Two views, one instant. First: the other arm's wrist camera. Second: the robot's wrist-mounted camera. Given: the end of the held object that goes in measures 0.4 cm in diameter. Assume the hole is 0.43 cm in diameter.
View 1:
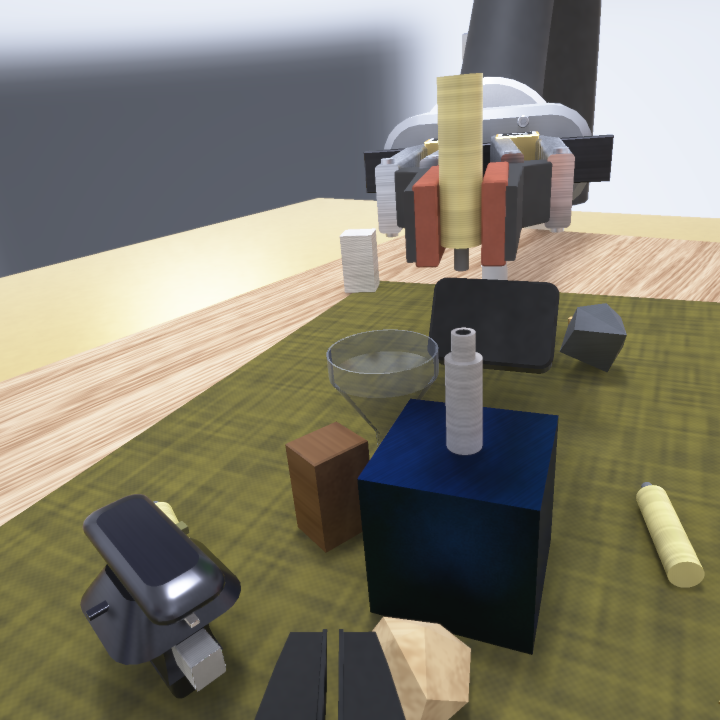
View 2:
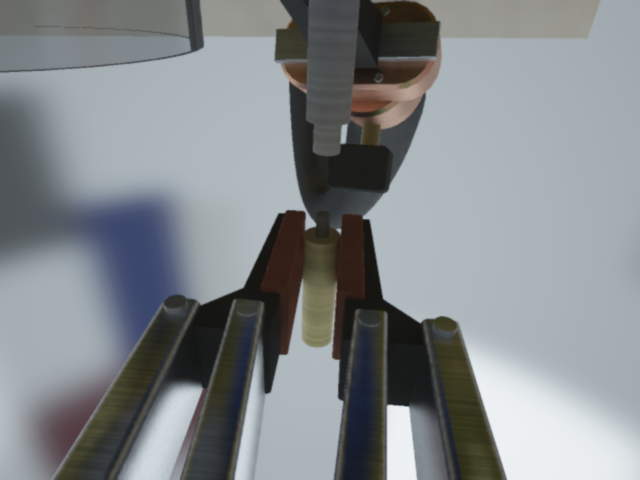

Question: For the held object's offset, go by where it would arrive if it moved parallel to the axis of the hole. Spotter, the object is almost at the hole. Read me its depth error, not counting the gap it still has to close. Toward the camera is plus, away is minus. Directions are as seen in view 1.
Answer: +1.9 mm

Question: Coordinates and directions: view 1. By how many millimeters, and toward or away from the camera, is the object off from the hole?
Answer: 1.9 mm toward the camera.
